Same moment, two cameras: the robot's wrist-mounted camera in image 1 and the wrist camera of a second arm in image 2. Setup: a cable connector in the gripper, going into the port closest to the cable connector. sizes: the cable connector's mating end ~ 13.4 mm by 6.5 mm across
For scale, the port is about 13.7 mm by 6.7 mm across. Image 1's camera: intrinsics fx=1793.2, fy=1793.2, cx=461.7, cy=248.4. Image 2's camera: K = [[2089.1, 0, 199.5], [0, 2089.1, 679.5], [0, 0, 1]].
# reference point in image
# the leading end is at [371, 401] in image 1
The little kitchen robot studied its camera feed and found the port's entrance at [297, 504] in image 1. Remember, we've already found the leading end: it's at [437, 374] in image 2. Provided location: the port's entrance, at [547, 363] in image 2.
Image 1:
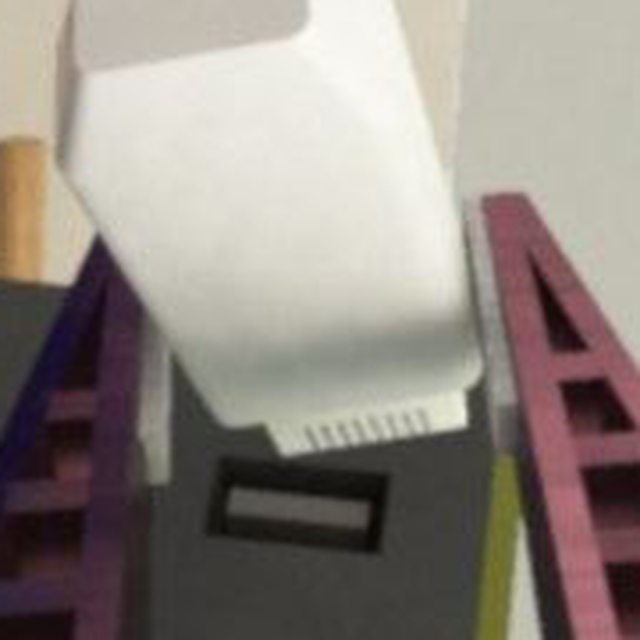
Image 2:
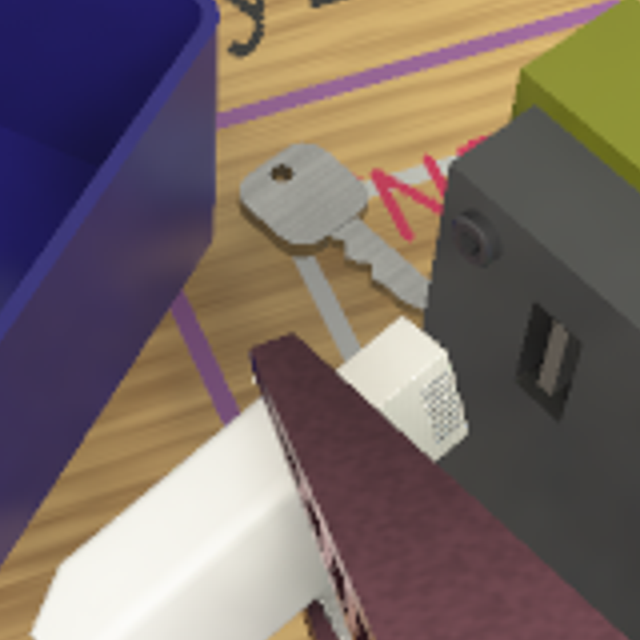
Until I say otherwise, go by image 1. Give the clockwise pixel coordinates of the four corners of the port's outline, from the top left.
[217, 454], [391, 473], [380, 555], [202, 535]

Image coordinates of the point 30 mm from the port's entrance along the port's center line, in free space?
[276, 327]

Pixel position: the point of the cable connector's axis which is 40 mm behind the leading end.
[223, 72]

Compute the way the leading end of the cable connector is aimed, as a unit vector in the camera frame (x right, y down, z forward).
[0.15, 0.51, 0.85]

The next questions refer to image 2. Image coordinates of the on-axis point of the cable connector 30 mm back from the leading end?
[200, 573]

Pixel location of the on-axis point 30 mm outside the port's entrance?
[321, 529]

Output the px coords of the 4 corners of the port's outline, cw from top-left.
[533, 300], [583, 343], [559, 423], [513, 381]

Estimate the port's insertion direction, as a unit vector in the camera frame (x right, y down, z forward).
[0.76, -0.57, 0.30]

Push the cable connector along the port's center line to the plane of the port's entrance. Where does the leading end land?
[529, 307]

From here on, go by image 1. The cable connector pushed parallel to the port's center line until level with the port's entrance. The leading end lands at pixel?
[372, 467]

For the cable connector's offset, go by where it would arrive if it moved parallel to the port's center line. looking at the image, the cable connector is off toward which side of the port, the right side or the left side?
the right side

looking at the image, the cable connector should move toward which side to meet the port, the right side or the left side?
the left side

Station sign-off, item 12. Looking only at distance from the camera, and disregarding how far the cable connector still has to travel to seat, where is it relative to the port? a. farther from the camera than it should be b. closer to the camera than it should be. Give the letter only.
a

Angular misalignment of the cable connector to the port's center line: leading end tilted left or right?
Right

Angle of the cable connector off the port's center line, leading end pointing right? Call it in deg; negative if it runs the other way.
10.6

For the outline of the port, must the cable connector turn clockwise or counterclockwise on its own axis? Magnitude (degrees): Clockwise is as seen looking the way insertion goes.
Clockwise, 12.0°

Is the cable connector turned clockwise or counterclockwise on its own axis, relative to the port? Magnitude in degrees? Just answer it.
Counterclockwise, 12.0°

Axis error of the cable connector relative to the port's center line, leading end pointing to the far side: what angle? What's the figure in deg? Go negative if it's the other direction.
-2.6
